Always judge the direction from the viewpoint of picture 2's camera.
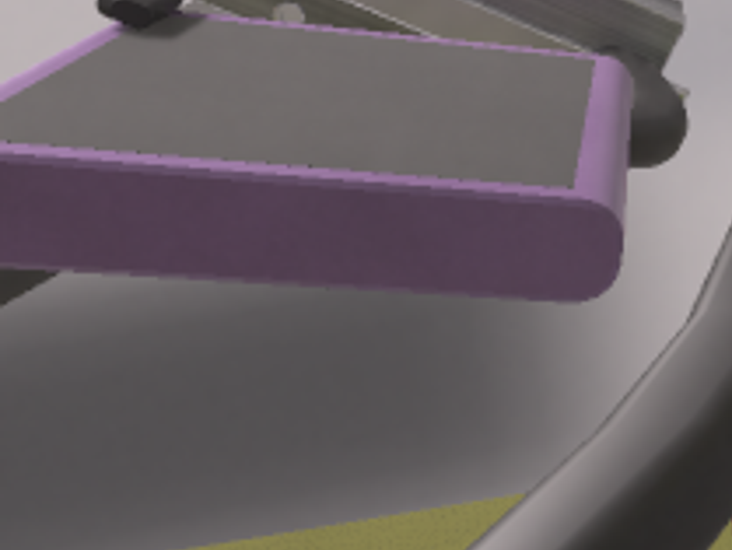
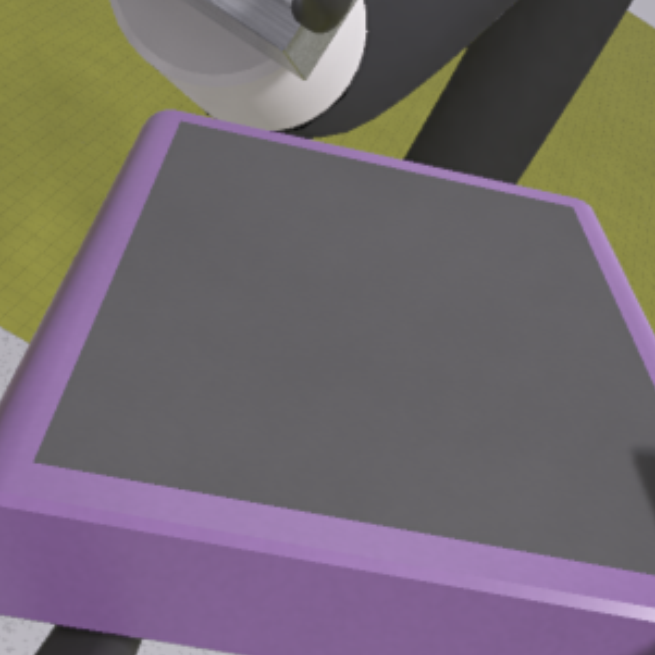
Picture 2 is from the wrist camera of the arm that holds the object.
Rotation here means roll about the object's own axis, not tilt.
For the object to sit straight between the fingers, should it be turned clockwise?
No
